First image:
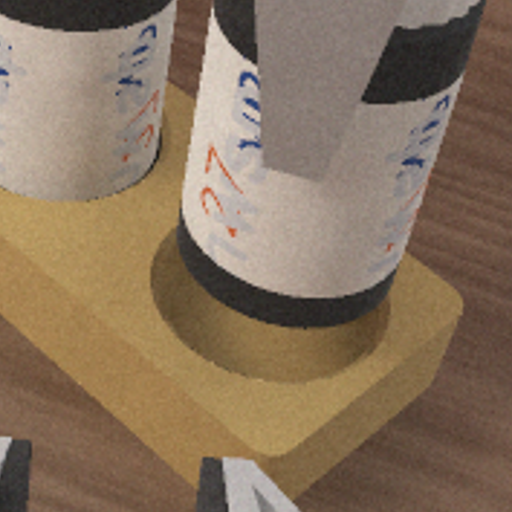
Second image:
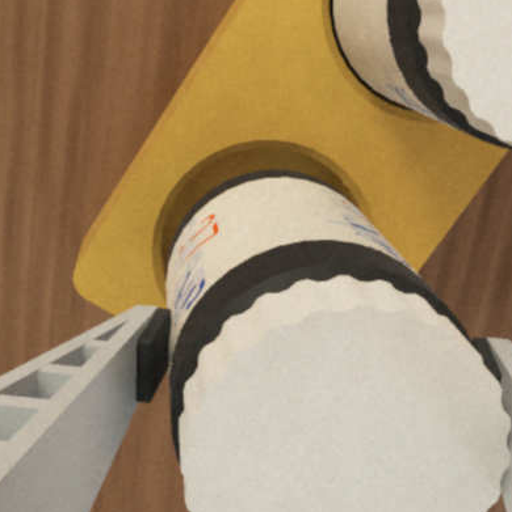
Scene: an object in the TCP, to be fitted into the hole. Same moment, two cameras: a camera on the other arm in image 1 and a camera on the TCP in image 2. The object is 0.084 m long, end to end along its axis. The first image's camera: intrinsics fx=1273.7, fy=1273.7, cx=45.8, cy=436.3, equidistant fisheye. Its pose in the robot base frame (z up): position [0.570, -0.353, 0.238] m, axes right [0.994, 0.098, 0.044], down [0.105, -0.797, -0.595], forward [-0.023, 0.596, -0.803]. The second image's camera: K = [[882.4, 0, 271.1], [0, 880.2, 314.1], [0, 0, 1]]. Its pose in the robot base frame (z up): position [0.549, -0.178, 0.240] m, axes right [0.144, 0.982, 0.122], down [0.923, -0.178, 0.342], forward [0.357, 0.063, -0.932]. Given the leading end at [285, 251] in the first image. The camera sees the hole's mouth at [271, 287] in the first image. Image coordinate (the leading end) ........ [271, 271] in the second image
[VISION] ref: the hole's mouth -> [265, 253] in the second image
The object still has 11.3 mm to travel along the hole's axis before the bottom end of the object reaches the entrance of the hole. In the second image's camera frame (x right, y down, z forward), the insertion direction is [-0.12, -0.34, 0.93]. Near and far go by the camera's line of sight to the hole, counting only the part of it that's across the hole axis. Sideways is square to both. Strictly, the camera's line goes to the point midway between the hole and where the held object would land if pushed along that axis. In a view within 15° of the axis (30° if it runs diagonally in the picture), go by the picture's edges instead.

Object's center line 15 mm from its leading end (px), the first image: [299, 198]
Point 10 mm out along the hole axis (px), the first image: [280, 254]
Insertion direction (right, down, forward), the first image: [-0.04, 0.59, 0.80]
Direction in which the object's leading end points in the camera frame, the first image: [-0.04, 0.59, 0.80]
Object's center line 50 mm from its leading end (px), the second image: [307, 360]
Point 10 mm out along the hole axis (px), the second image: [271, 265]
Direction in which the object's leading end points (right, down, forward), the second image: [-0.12, -0.34, 0.93]
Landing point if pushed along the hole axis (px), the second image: [265, 257]
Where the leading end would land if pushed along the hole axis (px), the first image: [276, 289]
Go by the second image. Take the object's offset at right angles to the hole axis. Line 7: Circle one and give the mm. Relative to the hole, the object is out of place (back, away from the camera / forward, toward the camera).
Back, away from the camera, 0.9 mm
